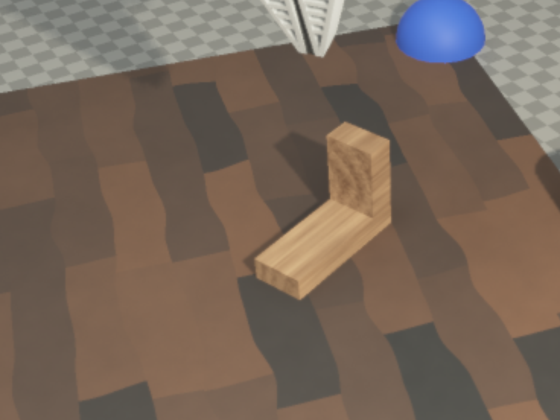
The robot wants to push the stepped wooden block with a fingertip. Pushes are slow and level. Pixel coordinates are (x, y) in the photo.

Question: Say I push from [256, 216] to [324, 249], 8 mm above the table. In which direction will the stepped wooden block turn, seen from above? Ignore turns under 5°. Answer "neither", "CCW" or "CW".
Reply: CCW
